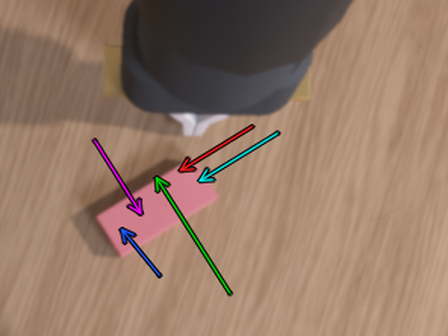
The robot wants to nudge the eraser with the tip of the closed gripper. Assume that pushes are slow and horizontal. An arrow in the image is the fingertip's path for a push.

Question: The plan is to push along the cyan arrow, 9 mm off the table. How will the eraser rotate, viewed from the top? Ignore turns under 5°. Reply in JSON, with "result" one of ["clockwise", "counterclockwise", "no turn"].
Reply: {"result": "no turn"}
